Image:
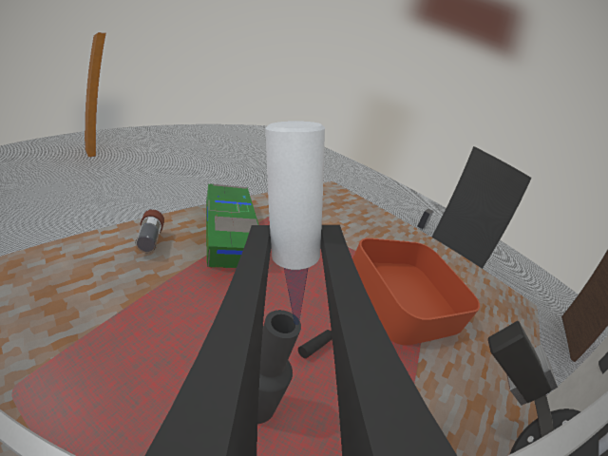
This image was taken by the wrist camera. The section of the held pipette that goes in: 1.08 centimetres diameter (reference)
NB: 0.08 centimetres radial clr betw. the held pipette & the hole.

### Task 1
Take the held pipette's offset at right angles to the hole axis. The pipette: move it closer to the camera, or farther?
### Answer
Farther
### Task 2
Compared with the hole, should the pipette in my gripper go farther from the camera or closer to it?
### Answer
It should go farther from the camera.
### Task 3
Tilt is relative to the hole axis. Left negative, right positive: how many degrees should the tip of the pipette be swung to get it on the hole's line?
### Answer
-14°
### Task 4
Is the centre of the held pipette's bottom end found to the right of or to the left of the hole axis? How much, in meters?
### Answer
0.0060 m right
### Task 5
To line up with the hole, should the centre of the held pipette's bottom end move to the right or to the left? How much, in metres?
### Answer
0.0060 m left
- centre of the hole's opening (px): [283, 323]
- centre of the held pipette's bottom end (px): [296, 323]
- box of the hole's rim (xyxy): [271, 314, 295, 333]
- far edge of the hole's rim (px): [286, 315]
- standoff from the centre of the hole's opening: 0.0058 m
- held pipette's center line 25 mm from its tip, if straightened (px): [311, 285]
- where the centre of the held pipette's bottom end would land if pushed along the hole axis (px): [293, 330]
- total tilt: 14°
